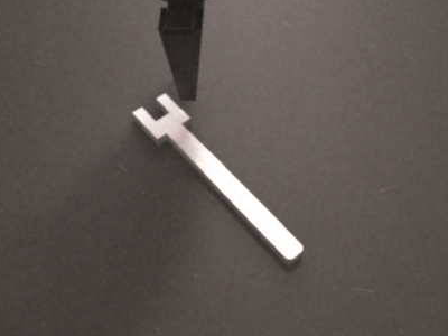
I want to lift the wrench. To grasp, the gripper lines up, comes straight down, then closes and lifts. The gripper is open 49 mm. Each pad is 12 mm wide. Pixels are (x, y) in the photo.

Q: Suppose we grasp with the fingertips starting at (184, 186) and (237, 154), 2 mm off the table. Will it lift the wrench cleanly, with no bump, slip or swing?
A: Yes
